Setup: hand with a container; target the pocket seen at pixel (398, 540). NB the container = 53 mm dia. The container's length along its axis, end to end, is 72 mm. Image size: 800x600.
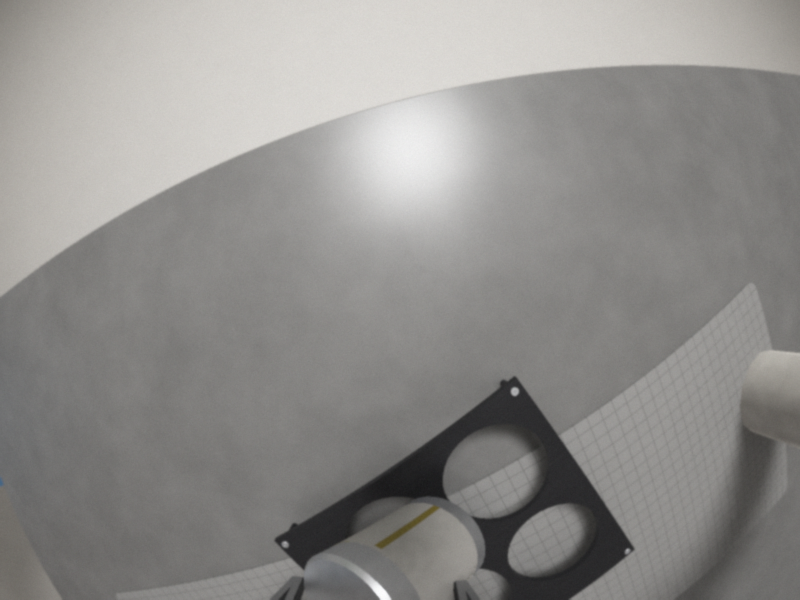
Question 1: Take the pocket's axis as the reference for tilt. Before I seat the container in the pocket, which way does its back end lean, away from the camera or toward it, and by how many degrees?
Toward the camera, by 5 degrees.

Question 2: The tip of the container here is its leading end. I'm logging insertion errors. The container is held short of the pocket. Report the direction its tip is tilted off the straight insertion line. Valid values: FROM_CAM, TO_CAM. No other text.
FROM_CAM

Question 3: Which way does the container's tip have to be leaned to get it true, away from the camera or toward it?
Toward

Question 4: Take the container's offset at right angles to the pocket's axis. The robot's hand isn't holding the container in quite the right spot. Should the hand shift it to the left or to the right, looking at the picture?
It should shift it to the left.

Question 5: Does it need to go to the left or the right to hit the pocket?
left

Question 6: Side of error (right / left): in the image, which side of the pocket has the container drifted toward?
Right

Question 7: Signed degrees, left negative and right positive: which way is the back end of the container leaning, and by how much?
-35°

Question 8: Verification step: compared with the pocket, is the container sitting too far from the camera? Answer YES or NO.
NO
